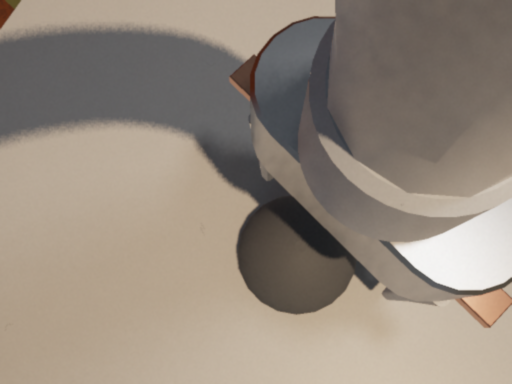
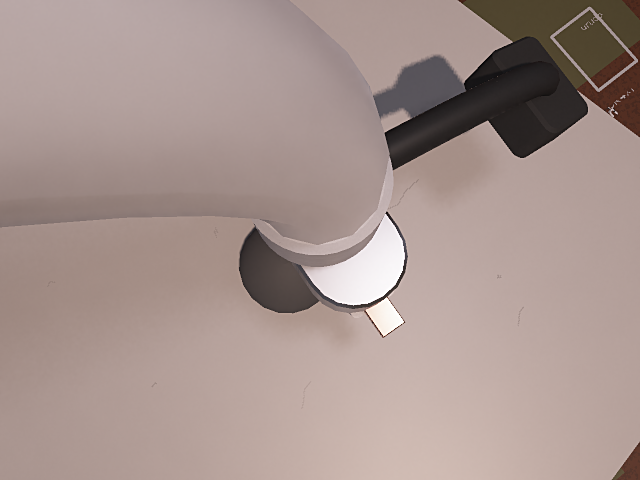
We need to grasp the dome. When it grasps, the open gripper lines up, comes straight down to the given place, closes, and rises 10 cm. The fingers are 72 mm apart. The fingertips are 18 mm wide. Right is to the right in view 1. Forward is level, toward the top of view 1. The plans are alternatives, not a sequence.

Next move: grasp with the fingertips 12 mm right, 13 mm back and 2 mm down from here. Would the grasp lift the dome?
No.

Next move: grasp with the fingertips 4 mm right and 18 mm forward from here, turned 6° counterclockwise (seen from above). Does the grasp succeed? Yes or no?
No

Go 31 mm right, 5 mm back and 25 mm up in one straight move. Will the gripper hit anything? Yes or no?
No
